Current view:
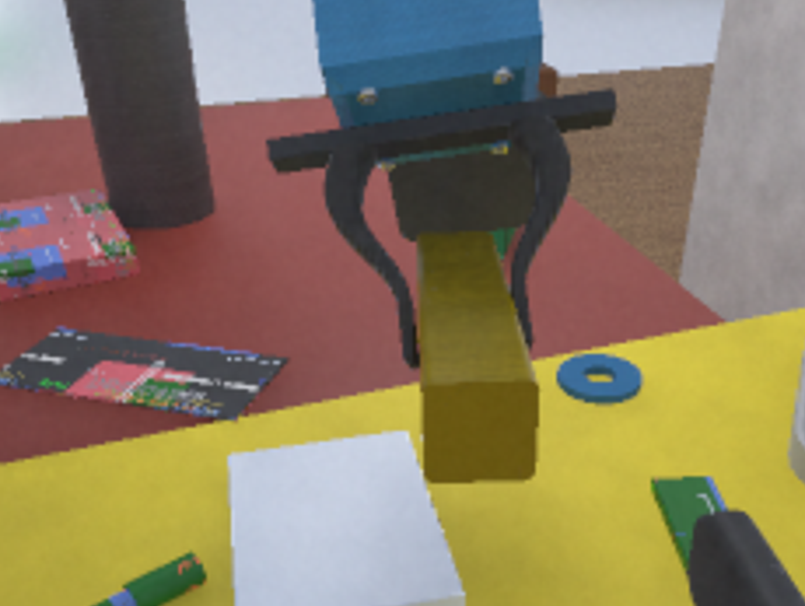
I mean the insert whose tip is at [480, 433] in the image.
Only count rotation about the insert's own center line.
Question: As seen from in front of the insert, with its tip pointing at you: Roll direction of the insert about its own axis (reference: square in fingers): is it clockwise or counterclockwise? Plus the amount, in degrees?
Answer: 7 degrees clockwise
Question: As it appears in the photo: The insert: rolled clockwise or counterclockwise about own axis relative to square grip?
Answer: Clockwise
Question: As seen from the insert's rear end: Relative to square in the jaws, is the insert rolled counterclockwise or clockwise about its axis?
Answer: Counterclockwise
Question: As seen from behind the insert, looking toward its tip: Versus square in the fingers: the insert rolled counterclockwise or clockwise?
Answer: Counterclockwise
